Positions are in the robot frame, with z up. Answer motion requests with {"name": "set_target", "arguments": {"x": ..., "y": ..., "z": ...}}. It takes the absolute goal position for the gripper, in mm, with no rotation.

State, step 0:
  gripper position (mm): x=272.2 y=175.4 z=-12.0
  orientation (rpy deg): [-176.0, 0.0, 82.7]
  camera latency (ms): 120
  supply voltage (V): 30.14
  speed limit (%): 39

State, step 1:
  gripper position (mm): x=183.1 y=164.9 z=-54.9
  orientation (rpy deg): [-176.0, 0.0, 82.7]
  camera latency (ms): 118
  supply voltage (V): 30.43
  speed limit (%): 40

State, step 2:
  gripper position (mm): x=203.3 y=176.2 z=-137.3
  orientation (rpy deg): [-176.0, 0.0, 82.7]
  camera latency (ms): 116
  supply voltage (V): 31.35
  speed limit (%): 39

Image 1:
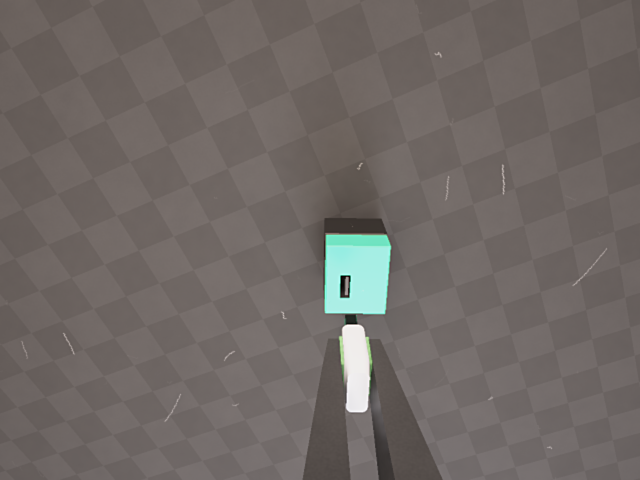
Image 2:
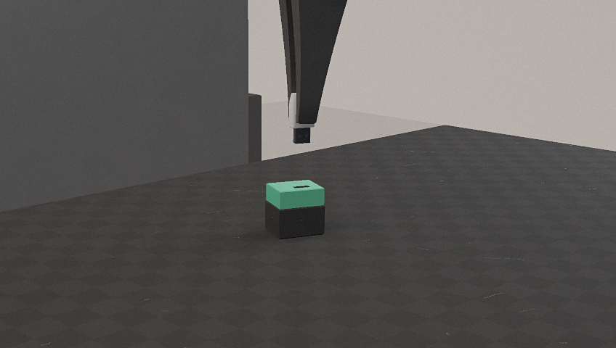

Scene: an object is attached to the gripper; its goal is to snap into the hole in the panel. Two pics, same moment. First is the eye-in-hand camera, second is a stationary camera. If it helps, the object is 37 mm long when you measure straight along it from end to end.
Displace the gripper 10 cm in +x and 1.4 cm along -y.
{"name": "set_target", "arguments": {"x": 303.3, "y": 162.2, "z": -137.3}}
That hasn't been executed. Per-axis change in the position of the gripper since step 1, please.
x=20.2 y=11.3 z=-82.4
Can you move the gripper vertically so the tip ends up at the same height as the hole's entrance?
{"name": "set_target", "arguments": {"x": 203.3, "y": 176.2, "z": -170.9}}
